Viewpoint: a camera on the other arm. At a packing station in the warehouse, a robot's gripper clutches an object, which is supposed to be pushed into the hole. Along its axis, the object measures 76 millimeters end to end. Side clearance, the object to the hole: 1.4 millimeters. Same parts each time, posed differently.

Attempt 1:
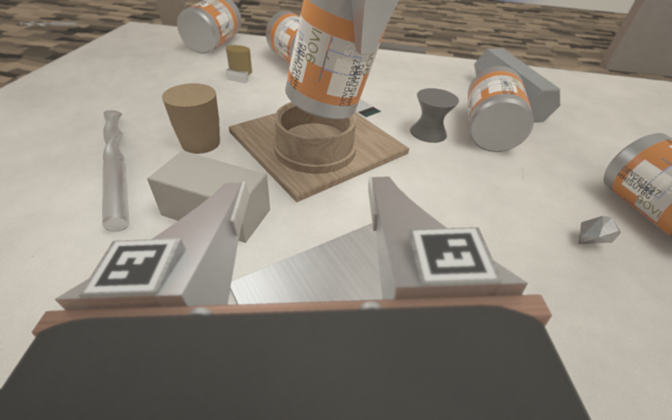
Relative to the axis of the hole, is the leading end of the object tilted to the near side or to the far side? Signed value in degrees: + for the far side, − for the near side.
-1

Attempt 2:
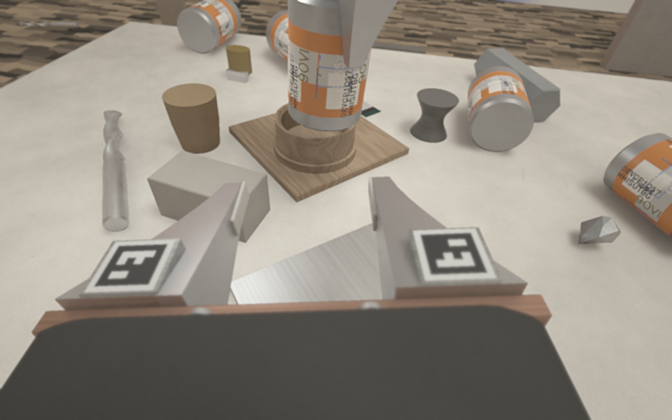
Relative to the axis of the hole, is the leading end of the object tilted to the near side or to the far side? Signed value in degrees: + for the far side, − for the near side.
1

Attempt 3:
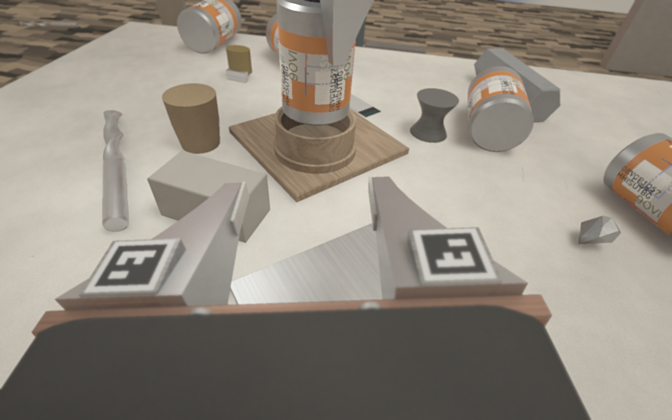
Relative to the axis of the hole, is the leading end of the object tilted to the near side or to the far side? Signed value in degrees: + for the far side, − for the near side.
0

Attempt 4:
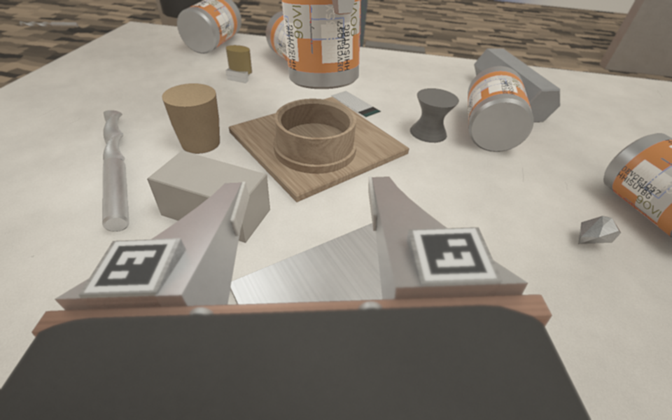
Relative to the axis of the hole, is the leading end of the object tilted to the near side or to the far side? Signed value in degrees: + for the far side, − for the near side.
-7
